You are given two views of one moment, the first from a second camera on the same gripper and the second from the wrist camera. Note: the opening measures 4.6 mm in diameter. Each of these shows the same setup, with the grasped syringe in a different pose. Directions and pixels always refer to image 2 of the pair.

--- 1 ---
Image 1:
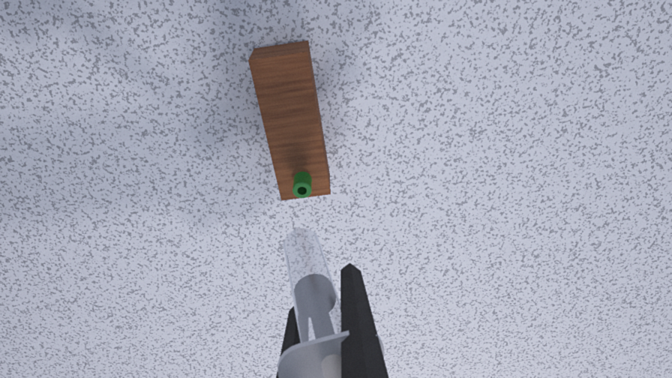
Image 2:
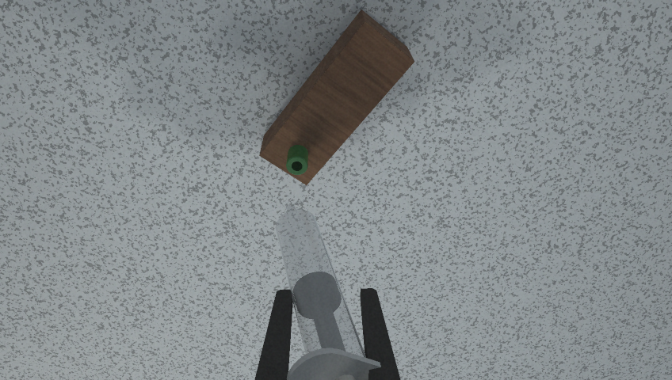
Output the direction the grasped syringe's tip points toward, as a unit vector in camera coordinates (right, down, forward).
[-0.25, -0.53, 0.81]

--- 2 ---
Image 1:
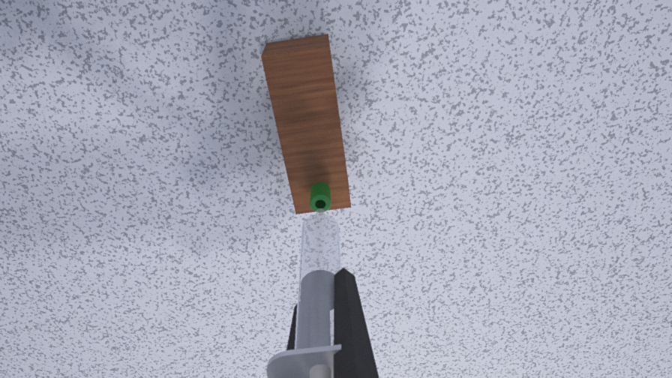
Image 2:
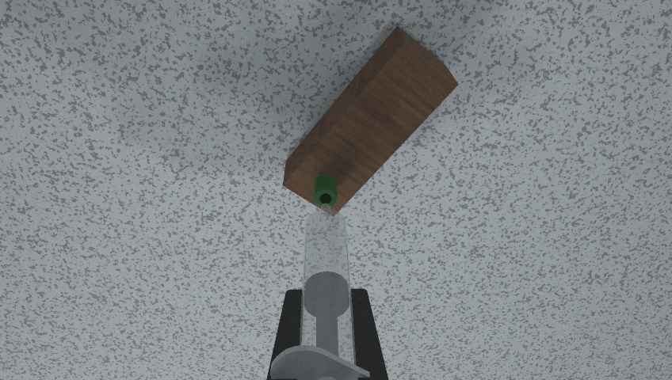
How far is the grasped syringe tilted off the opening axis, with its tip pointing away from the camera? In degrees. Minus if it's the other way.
0.0
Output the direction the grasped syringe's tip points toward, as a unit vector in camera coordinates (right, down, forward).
[-0.02, -0.53, 0.85]

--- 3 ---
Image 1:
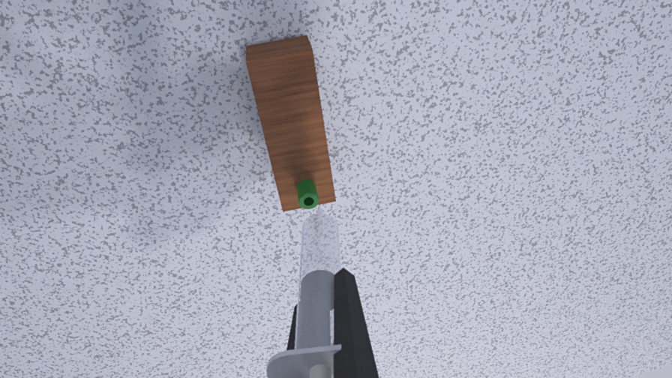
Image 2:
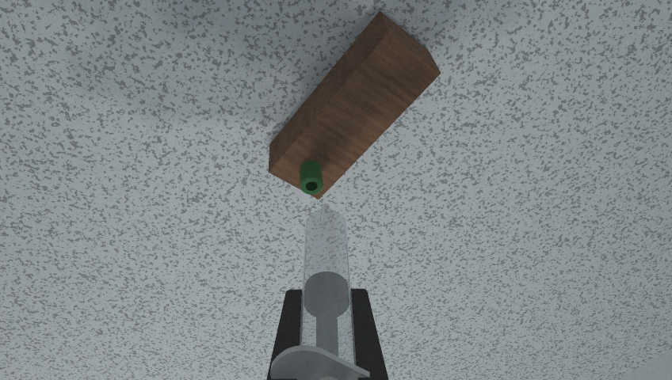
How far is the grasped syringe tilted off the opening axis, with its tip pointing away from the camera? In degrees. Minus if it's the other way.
+7.1
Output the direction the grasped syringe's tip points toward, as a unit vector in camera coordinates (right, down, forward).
[-0.02, -0.53, 0.85]

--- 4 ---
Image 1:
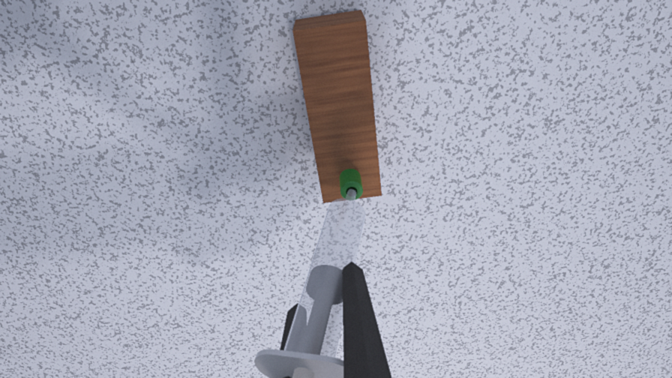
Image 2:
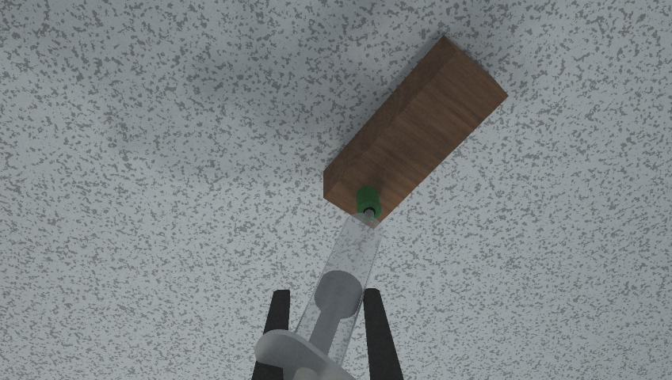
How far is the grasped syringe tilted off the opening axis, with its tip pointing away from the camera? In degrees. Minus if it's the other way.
+5.1
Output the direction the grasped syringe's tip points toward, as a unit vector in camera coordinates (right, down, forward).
[0.26, -0.47, 0.84]

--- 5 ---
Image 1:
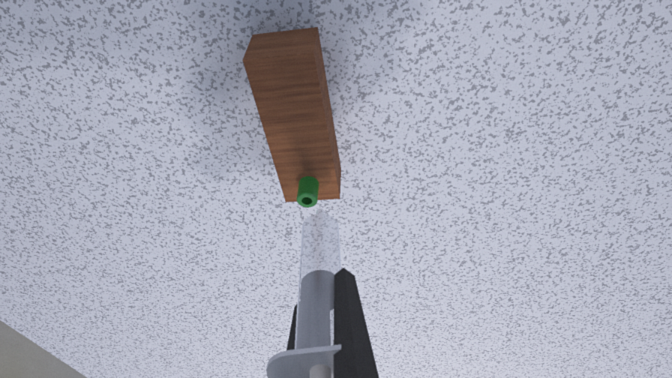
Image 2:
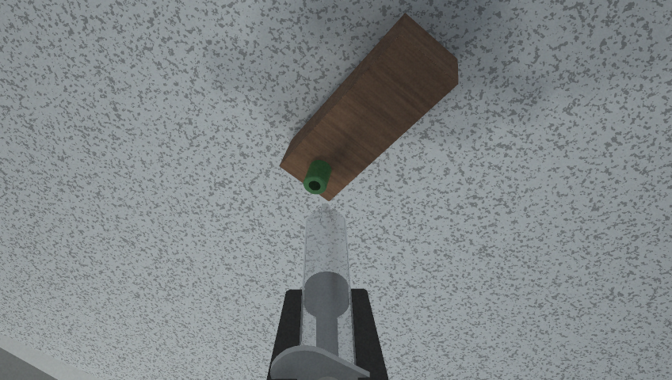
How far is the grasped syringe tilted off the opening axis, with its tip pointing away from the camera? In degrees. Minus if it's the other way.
+8.9
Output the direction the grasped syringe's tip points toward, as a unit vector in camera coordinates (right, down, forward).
[-0.02, -0.53, 0.85]
